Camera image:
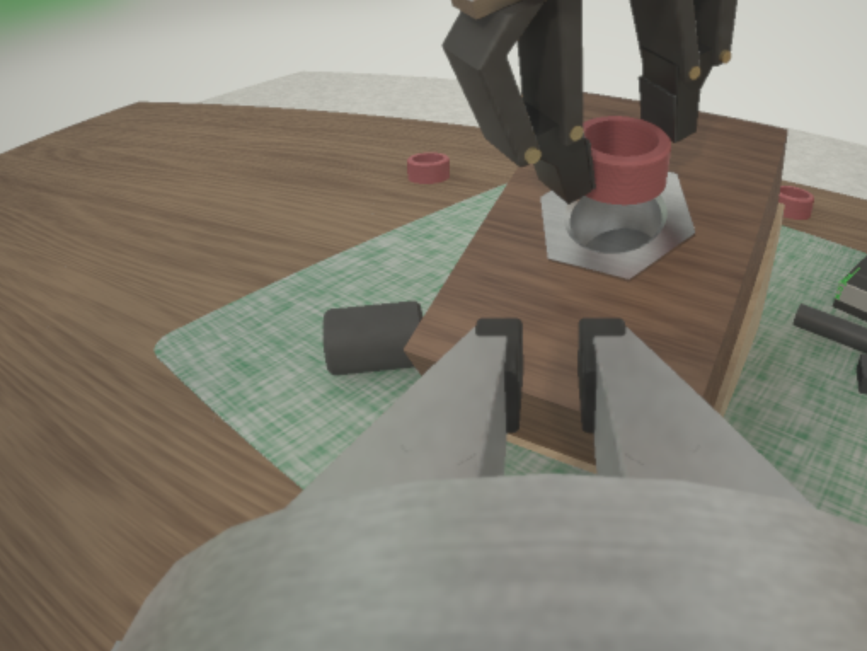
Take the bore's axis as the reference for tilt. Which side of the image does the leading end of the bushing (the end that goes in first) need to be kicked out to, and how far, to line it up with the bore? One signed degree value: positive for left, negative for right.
-10°
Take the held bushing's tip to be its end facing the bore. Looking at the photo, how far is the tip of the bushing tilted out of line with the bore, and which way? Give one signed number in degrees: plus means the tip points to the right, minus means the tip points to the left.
-10°
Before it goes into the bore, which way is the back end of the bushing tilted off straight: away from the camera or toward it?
The back end is tilted 11° away from the camera.
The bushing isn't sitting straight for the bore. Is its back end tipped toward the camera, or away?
Away
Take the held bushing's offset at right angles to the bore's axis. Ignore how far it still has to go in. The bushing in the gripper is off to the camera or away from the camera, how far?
Away from the camera, 1 mm.
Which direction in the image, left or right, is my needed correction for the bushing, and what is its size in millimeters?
Left, 3 mm
